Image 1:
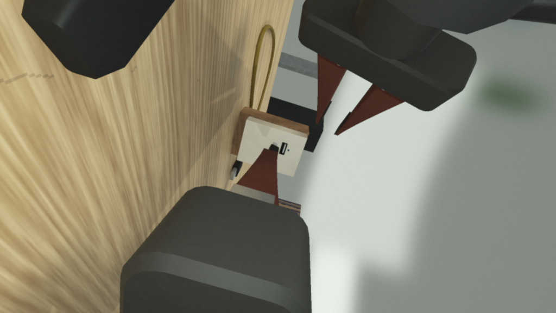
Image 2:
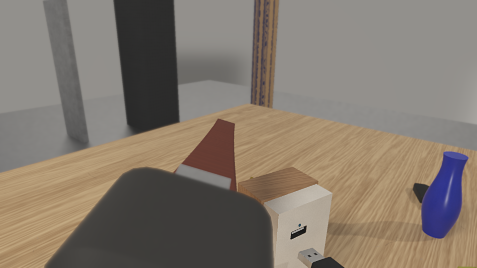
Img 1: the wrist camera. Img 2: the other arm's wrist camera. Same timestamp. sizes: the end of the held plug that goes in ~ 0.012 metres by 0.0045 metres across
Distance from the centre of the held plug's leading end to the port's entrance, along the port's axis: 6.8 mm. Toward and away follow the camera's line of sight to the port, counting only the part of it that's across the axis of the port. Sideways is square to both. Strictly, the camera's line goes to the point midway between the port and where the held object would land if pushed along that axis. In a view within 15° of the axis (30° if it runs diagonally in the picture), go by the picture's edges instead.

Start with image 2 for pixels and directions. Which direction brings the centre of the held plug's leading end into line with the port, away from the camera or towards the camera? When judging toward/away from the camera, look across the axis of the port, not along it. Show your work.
Image 2: leading end at [304, 252], port at [298, 232]
Image 1: leading end at [272, 147], port at [283, 148]
Let g be the gap along the axis, d the offset away from image 2's camera, and s the offset downward in image 2
s ≈ 7.1 mm
In image 2 it looks 9.5 mm out along the axis: 0.84 g + 0.54 d - 0.01 s = 9.5
In image 1 it looks -10.0 mm across the axis (right is positive): -0.81 d - 0.59 s = -10.0
Solving: g = 6.8 mm, d = 7.2 mm
Answer: Towards
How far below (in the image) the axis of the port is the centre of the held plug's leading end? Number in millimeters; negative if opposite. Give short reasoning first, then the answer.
Leading end at [304, 252], port at [298, 232]
Gap along the axis ≈ 6.8 mm
Pushed straight in, it lands at [296, 245]
Its miss has a component of 11.6 px down in the image
Scale that way ≈ 1.64 px/mm
Offset = 11.6 / 1.64 = 7.1 mm
Answer: 7.1
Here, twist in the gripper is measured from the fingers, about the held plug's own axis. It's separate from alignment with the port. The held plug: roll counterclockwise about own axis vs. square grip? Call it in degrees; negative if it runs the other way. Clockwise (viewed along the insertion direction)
-11
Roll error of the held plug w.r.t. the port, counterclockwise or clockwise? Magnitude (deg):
Clockwise, 11 degrees
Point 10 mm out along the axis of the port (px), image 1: [282, 152]
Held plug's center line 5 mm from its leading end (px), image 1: [272, 149]
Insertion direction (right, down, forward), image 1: [0.07, -0.40, 0.91]
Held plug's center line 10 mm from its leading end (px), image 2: [317, 262]
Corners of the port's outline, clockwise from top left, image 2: [291, 232], [306, 225], [305, 232], [290, 239]
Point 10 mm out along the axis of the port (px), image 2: [310, 241]
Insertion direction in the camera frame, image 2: [-0.54, -0.29, 0.79]
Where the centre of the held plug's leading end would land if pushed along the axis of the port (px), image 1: [273, 145]
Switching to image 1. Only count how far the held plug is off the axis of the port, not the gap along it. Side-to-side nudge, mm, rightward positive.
10.0 mm
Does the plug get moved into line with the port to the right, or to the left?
right
